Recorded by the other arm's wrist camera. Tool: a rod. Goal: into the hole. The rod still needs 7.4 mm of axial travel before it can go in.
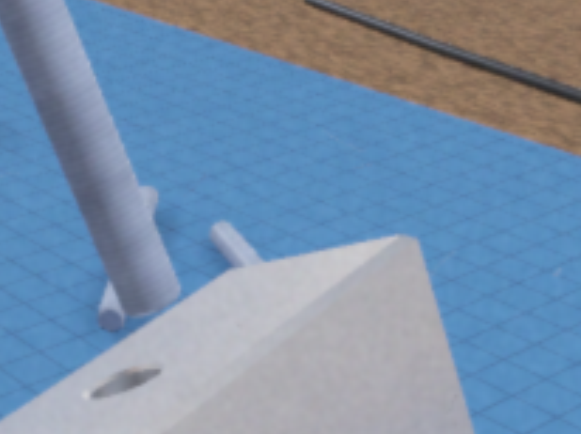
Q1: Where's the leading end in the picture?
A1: (153, 304)
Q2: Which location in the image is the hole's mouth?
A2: (123, 380)
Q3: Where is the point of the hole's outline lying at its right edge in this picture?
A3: (160, 366)
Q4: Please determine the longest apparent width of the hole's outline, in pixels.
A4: 78 px
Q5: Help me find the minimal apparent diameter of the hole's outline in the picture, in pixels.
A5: 19 px
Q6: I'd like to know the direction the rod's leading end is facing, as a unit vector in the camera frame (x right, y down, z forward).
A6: [0.39, 0.83, 0.40]
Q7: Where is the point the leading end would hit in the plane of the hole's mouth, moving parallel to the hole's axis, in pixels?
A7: (180, 379)
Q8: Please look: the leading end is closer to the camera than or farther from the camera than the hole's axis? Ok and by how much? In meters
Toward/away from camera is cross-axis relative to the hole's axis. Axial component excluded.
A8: closer, 0.0073 m
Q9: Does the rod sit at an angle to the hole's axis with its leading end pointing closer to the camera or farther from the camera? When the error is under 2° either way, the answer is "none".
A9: farther
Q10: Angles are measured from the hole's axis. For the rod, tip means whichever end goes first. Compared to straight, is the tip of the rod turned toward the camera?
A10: No
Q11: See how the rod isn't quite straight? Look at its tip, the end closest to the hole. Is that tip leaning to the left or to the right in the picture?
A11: Right
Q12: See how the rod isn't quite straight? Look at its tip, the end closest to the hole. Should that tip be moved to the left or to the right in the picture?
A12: Left
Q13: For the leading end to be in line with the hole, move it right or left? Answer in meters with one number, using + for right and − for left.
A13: -0.0051
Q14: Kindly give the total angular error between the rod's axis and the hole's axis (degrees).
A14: 7°
